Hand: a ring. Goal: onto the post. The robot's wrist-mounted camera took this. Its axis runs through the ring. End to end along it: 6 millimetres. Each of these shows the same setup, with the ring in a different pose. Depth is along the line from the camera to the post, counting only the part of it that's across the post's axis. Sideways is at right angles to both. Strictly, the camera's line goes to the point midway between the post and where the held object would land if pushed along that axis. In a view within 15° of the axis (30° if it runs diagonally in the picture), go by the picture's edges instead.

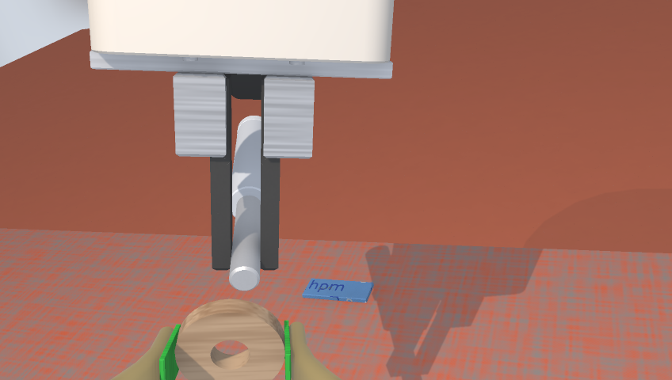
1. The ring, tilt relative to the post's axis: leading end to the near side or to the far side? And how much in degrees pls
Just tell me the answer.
0 degrees

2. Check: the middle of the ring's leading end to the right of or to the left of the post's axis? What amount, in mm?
Left, 3 mm

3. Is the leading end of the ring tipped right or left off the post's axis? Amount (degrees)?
Right, 1 degree

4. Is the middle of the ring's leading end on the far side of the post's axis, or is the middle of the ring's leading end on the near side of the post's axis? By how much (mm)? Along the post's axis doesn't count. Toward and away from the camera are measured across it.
Far side, 1 mm

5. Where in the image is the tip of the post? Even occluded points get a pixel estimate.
(244, 280)

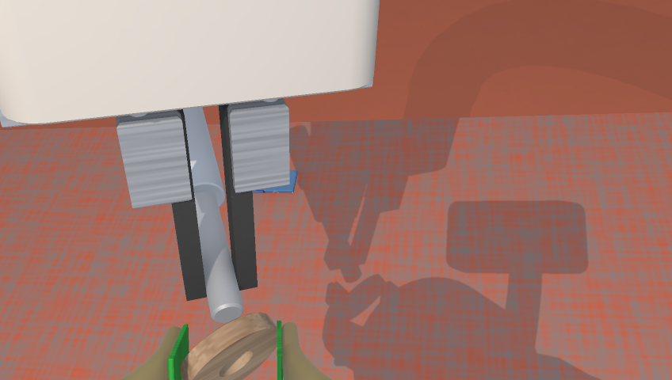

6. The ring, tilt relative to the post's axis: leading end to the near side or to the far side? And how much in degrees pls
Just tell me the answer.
Near side, 7 degrees

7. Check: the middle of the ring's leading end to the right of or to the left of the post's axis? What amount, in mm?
Left, 3 mm

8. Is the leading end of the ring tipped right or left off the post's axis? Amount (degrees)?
Left, 19 degrees

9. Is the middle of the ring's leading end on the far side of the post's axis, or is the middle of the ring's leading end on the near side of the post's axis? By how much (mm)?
Near side, 3 mm

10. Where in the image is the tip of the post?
(228, 314)

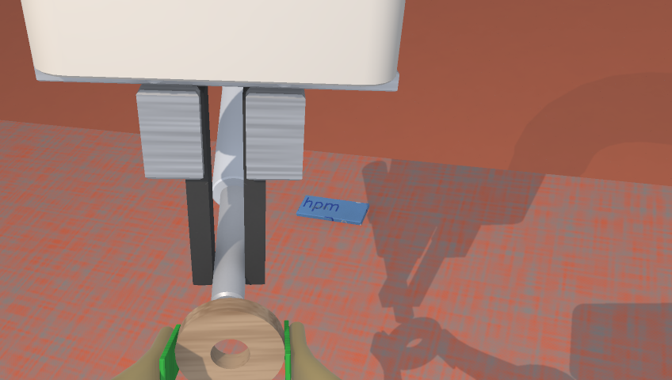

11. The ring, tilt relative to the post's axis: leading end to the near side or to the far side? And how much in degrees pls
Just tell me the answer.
Far side, 15 degrees

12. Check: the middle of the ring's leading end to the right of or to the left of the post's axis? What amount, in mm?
Right, 2 mm

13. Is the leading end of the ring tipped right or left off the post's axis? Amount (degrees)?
Right, 2 degrees

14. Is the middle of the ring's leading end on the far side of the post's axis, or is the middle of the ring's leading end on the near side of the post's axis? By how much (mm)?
0 mm

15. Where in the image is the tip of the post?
(227, 304)

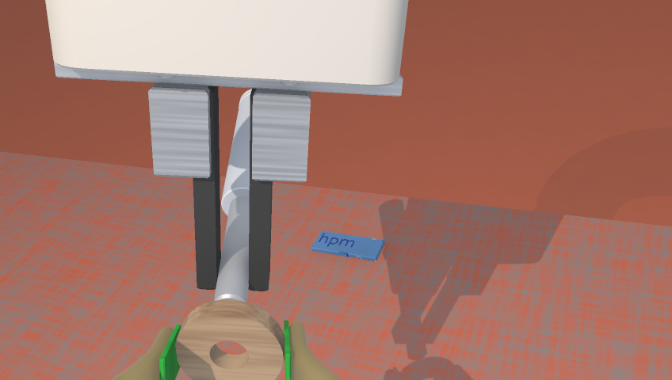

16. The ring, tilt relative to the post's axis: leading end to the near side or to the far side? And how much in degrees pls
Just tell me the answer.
Far side, 7 degrees

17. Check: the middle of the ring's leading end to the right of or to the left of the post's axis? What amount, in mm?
Right, 2 mm

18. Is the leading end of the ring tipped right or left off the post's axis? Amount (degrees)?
Right, 6 degrees

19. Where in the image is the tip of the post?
(229, 307)

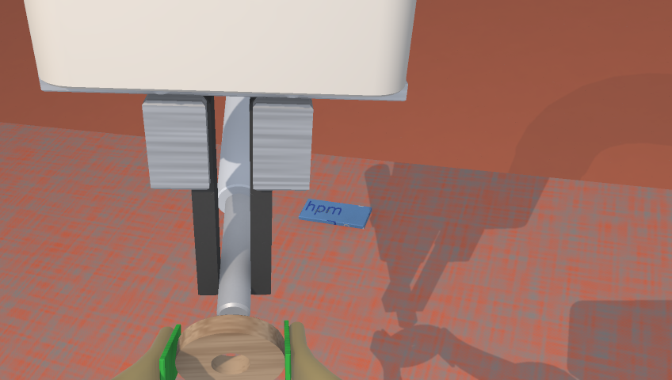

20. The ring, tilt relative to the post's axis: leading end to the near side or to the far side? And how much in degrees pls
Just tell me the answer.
0 degrees

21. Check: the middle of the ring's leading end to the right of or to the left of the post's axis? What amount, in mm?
0 mm

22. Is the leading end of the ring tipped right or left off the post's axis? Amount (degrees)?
0 degrees

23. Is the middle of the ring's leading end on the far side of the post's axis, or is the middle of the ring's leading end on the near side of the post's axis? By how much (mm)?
0 mm

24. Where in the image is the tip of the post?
(233, 315)

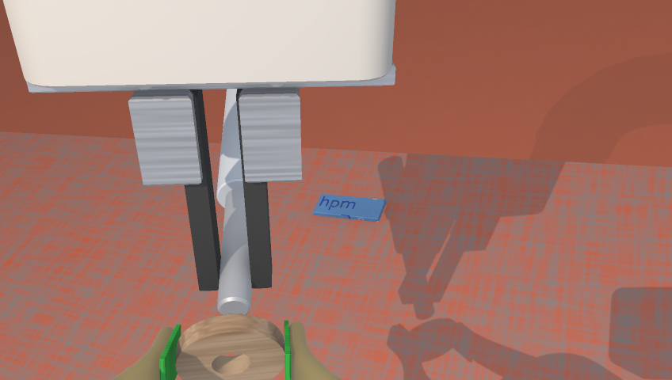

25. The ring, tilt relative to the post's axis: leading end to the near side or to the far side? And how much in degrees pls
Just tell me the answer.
Far side, 1 degree

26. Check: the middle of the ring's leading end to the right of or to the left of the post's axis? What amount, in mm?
0 mm

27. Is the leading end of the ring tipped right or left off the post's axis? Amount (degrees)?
Left, 4 degrees

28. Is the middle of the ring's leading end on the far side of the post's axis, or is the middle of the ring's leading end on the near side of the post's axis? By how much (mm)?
Far side, 2 mm

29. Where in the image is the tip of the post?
(234, 309)

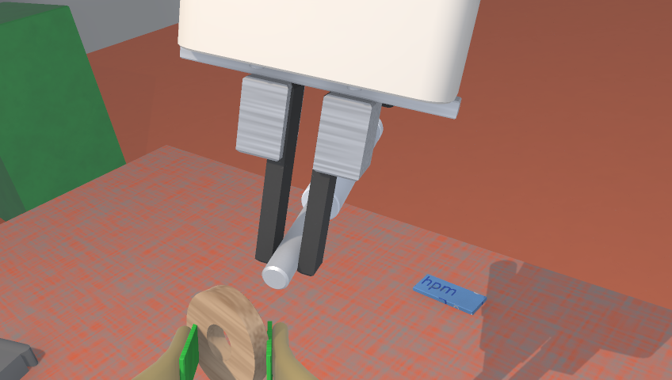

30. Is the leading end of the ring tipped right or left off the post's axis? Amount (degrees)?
Right, 27 degrees

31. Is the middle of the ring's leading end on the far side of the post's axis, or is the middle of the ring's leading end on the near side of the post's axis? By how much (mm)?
Near side, 8 mm

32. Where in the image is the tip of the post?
(274, 279)

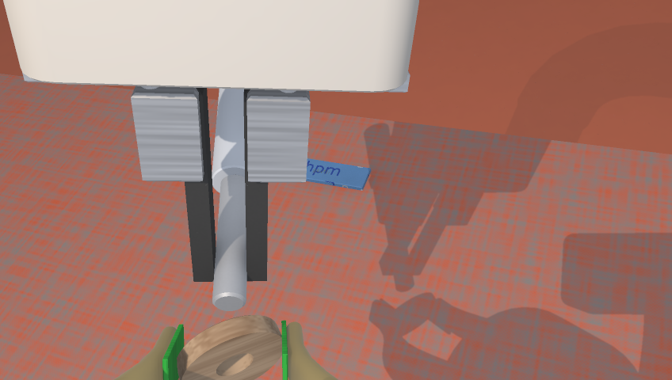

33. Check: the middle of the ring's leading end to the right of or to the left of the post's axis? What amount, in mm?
0 mm

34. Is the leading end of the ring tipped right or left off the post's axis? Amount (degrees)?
Left, 21 degrees

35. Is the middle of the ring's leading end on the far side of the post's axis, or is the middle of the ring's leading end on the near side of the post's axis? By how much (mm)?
Far side, 3 mm

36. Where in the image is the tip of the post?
(229, 303)
